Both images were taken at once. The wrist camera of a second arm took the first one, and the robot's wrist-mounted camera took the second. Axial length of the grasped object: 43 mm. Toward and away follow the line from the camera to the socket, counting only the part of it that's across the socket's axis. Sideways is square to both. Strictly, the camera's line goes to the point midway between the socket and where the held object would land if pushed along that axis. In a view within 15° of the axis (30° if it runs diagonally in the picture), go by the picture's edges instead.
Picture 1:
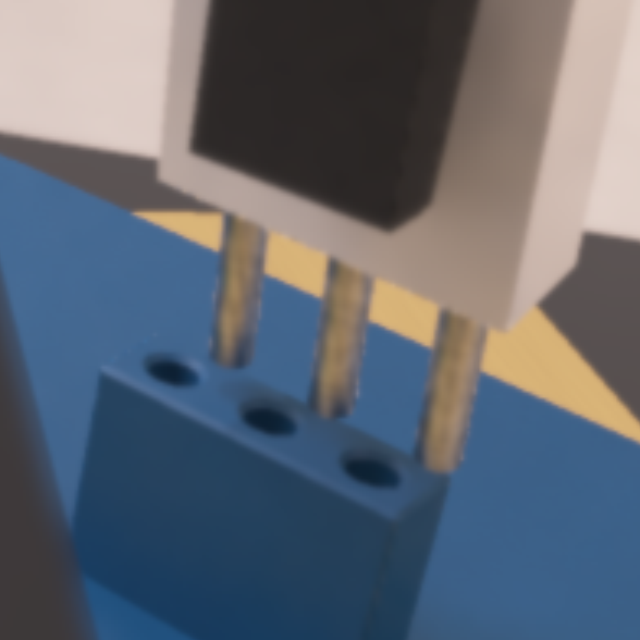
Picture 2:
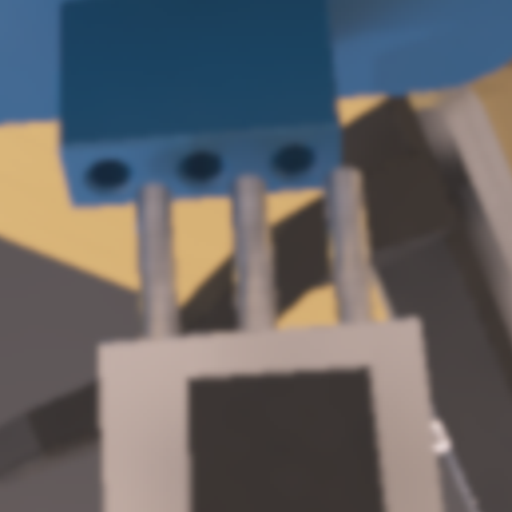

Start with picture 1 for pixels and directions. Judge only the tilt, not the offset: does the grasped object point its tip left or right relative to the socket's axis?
right
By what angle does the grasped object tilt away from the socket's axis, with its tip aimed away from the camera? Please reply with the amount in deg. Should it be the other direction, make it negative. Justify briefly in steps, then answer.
Tip at x=330, y=403
10 mm back along its center line: x=348, y=290
If it were straight, that would be at x=361, y=279
The difference has a component of 11.7 px towards the camera
At about 6.74 px/mm, that's 11.7 / 6.74 = 1.7 mm
Its rear end leans asin(1.7 / 10) = 10° that way, so its tip points away from the camera
So: +10
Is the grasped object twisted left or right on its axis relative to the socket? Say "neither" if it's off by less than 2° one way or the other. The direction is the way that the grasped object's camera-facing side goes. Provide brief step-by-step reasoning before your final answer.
Across its tip, its midline runs from x=213, y=346 to x=457, y=465
Matched to the socket, that would run from x=213, y=346 to x=457, y=465
So it's rolled about 0°
So: neither
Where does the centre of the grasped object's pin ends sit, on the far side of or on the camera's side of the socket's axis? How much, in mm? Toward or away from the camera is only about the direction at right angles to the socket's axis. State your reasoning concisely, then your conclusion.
Picture 1: tip at x=330, y=403, socket at x=271, y=417
Picture 2: tip at x=247, y=186, socket at x=202, y=170
Let g be the gap along the axis, d the offset away from picture 1's camera, and s the offset to the right in picture 1
s ≈ 3.7 mm
In picture 1 it looks 1.9 mm out along the axis: 0.86 g + 0.51 d - 0.01 s = 1.9
In picture 2 it looks 1.4 mm out along the axis: 0.74 g - 0.61 d - 0.29 s = 1.4
Solving: g = 2.7 mm, d = -0.8 mm
So: 0.8 mm to the camera's side
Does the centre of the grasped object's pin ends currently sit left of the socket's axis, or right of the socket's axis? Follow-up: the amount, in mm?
3.7 mm right
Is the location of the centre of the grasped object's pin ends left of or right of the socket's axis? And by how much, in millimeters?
3.7 mm right
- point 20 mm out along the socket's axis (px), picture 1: x=329, y=166
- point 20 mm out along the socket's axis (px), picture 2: x=212, y=361
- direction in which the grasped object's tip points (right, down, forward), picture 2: [-0.07, -0.94, 0.33]
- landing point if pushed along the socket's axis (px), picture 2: x=245, y=161
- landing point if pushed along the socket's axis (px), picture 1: x=322, y=436
